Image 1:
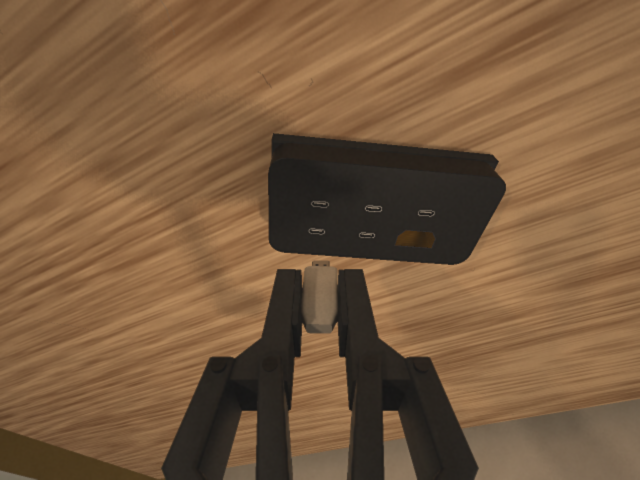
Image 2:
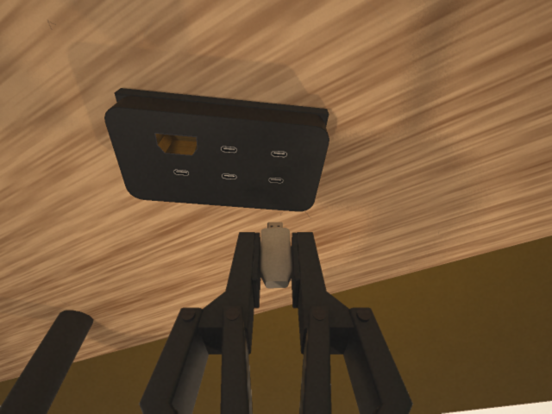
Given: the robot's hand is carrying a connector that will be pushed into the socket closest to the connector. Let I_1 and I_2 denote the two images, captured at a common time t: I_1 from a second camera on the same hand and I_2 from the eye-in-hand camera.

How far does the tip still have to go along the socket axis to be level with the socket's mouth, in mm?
43.7 mm
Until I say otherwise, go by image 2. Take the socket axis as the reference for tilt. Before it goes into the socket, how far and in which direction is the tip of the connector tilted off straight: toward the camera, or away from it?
2.2° toward the camera
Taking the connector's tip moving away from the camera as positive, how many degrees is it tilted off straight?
-2.2°
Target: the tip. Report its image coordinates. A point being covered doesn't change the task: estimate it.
[274, 223]
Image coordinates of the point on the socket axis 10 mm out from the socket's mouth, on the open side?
[275, 189]
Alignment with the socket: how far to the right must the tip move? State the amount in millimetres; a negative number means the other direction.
0.5
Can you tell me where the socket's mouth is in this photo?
[275, 180]
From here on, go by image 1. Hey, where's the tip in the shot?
[321, 262]
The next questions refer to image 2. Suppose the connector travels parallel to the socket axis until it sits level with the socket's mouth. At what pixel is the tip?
[275, 176]
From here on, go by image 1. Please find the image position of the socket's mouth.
[320, 204]
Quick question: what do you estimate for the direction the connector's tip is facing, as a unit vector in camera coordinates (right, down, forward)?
[0.02, -0.62, 0.79]
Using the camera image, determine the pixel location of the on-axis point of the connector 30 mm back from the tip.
[319, 314]
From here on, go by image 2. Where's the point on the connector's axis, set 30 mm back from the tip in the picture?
[276, 271]
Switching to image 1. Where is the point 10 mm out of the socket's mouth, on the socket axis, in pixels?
[320, 214]
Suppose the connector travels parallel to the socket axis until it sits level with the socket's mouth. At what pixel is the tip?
[320, 208]
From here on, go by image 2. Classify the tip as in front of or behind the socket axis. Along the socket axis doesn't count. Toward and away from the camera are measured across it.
In front
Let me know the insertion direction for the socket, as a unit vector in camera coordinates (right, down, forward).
[0.00, -0.65, 0.76]
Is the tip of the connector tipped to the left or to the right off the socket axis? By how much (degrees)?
Left, 1.4°
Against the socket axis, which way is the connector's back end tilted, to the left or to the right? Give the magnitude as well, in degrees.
Right, 1.4°
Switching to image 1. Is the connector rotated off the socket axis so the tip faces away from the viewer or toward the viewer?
Away
